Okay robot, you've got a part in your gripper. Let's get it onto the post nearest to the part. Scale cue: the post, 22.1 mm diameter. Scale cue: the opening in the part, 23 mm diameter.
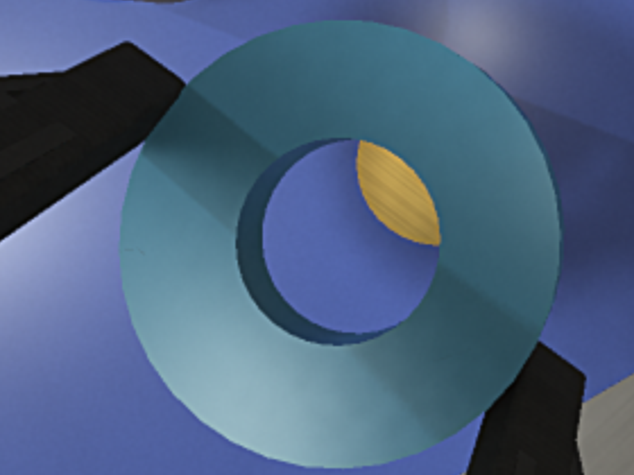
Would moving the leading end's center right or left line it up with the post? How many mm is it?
9.5 mm right
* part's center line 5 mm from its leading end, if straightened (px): (352, 244)
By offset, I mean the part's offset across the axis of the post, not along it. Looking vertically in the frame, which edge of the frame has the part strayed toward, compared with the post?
The bottom edge
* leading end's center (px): (357, 235)
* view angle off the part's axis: 16 deg
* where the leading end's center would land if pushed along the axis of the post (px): (369, 214)
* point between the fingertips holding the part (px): (348, 236)
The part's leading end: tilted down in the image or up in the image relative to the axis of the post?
down
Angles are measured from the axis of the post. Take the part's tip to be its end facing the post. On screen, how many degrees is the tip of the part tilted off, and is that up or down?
7°, down
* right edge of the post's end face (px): (523, 162)
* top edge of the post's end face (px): (440, 81)
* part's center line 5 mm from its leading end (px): (345, 239)
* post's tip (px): (440, 163)
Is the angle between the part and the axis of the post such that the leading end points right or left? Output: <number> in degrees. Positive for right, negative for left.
9
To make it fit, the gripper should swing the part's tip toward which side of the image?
Left
